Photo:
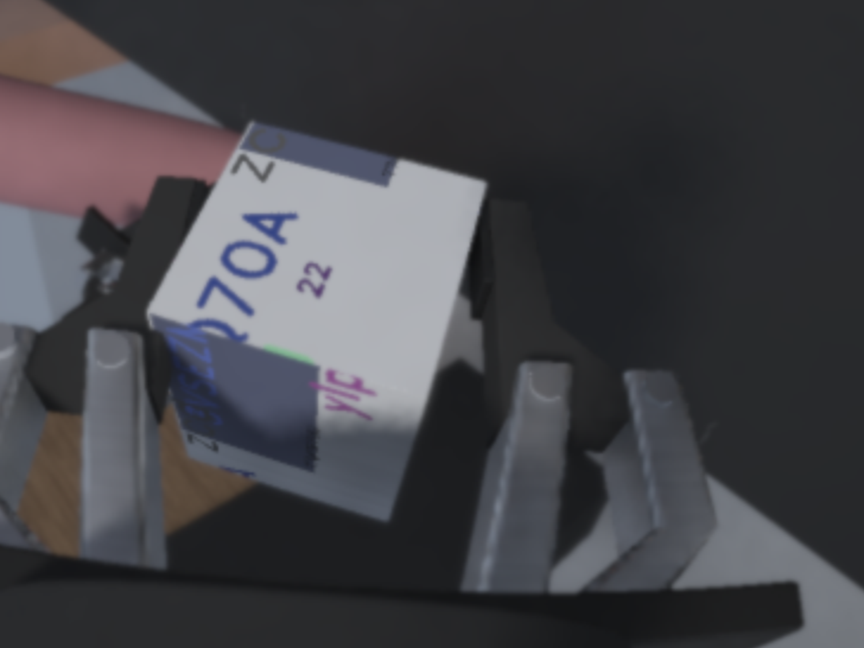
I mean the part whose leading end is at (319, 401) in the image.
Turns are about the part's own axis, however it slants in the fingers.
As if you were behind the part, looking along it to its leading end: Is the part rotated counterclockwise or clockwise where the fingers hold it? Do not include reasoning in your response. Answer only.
clockwise
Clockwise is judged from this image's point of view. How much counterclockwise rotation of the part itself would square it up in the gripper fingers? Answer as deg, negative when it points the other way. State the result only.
14.2
